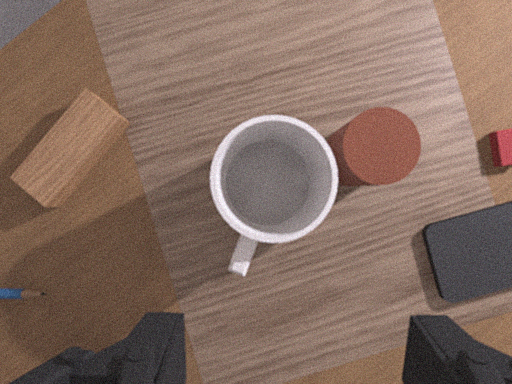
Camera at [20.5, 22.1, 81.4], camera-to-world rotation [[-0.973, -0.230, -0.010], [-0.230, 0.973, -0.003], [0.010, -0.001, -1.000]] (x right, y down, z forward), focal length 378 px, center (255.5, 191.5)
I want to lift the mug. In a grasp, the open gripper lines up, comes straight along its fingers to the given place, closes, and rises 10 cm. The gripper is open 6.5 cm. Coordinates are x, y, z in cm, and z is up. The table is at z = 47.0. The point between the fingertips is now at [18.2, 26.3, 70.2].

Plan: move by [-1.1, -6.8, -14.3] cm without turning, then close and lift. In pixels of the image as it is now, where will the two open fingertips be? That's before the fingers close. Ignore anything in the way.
[262, 164] and [358, 166]

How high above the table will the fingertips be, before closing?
8.9 cm

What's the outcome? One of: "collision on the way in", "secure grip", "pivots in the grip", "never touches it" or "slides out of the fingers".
secure grip

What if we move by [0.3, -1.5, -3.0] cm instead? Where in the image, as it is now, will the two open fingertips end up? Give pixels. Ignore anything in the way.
[202, 271] and [375, 273]

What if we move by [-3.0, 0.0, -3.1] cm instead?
[276, 329] and [446, 331]

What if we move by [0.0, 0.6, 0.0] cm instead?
[179, 366] and [398, 368]

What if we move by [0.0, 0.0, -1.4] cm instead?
[193, 328] and [388, 330]

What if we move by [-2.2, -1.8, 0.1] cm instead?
[271, 305] and [492, 308]
